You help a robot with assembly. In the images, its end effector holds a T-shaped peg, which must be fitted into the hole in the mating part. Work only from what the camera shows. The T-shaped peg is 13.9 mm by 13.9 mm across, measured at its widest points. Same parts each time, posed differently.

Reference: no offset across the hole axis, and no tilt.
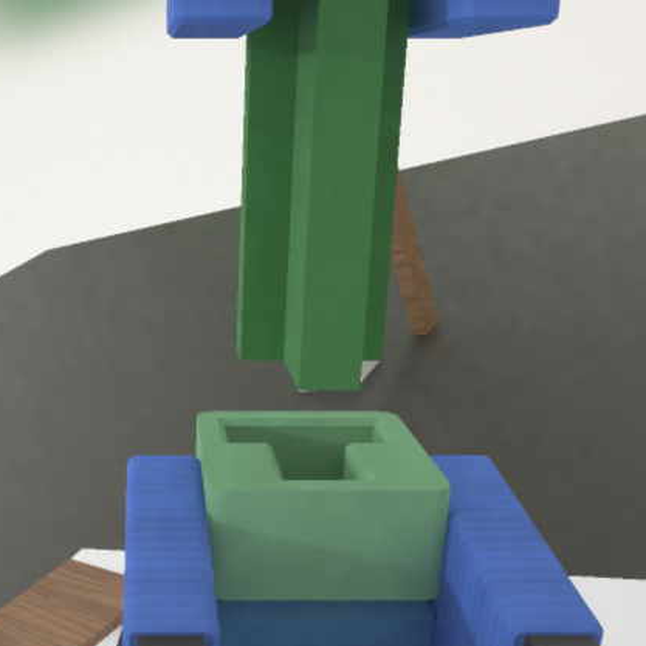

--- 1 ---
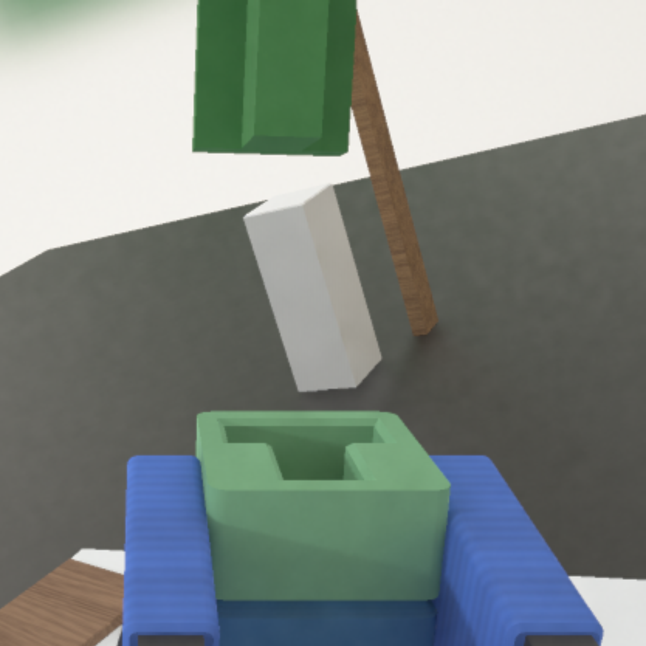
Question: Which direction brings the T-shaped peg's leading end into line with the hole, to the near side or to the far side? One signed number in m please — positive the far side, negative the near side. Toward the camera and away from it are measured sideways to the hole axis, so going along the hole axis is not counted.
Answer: 0.002

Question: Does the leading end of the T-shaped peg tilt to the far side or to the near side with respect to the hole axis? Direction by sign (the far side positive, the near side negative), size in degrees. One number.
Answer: -9.6

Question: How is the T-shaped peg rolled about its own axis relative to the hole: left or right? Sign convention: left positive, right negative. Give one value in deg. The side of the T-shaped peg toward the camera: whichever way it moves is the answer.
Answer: 0.0

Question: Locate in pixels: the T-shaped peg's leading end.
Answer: [275, 146]

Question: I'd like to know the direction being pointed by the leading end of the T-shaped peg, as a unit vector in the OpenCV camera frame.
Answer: [-0.03, 0.99, 0.14]

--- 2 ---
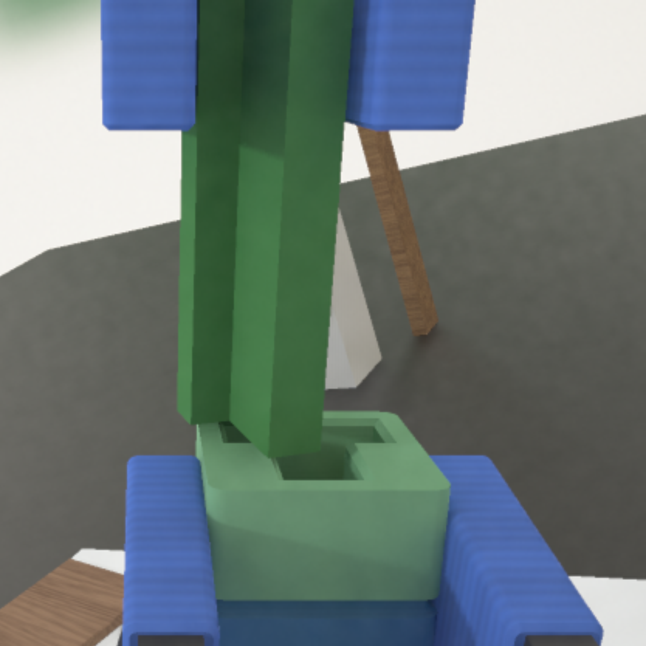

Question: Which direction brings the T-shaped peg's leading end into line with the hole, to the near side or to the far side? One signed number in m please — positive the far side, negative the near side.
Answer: -0.003

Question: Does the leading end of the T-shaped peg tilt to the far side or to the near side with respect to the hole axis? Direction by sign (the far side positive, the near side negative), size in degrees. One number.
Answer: 3.5

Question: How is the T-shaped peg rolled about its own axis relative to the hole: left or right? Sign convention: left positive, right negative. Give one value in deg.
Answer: -17.2

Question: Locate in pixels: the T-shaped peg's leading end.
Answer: [264, 427]

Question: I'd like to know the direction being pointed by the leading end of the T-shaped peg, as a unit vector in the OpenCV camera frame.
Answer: [0.00, 0.93, 0.36]

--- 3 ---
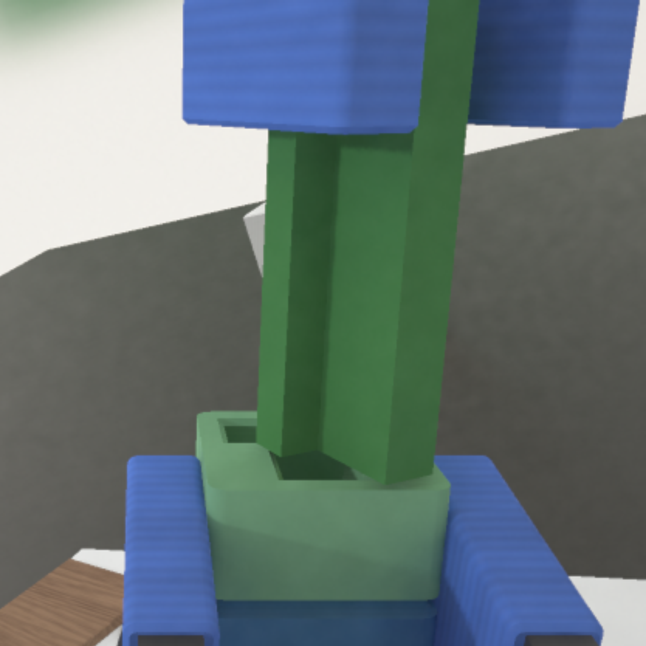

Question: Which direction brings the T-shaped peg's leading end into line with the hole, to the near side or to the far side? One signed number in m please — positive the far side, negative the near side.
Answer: 0.002

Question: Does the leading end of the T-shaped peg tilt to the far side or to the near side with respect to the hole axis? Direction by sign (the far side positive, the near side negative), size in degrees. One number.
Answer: 0.0

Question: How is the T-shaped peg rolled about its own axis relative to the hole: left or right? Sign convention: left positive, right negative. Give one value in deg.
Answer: -26.7

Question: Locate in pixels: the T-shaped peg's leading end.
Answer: [358, 454]

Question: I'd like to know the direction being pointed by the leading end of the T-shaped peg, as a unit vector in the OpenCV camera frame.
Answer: [0.00, 0.95, 0.31]

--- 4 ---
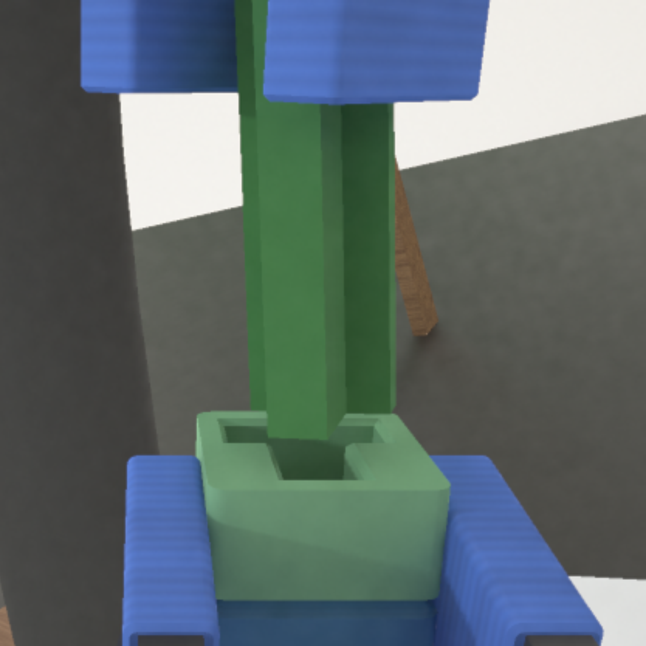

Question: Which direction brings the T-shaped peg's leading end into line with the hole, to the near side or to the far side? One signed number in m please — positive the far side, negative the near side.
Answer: 0.000

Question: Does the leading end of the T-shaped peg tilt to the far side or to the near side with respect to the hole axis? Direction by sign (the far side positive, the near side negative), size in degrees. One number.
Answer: -4.2

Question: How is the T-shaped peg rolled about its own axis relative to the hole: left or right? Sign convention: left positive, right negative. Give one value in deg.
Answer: 21.3

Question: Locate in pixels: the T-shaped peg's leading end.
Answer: [313, 419]

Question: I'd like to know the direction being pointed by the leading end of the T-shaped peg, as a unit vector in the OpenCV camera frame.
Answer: [0.06, 0.97, 0.22]

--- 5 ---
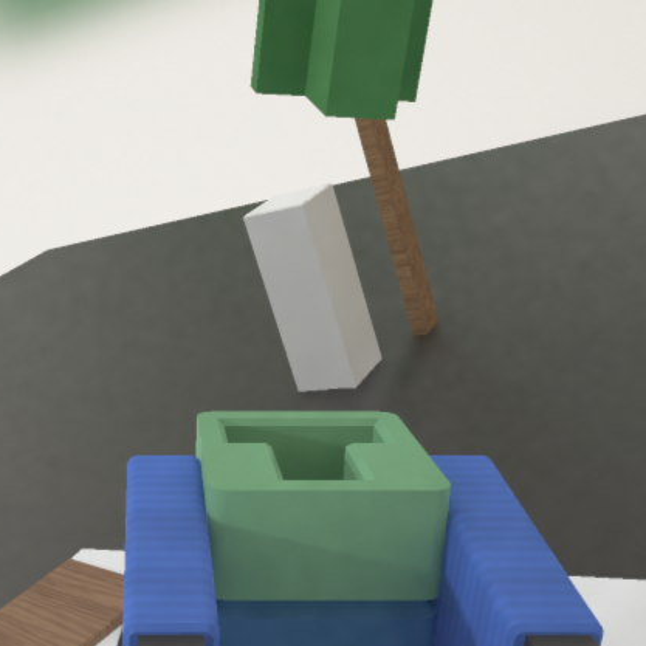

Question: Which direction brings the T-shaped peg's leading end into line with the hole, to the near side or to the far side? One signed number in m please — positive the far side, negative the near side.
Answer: 0.004

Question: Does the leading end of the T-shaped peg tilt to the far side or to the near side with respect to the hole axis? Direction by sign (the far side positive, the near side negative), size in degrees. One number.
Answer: 7.8

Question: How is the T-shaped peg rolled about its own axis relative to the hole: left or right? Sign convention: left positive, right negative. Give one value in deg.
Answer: -1.0

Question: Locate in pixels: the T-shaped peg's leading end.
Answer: [342, 103]

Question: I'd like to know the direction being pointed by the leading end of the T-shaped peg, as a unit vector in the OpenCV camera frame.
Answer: [-0.05, 0.90, 0.44]
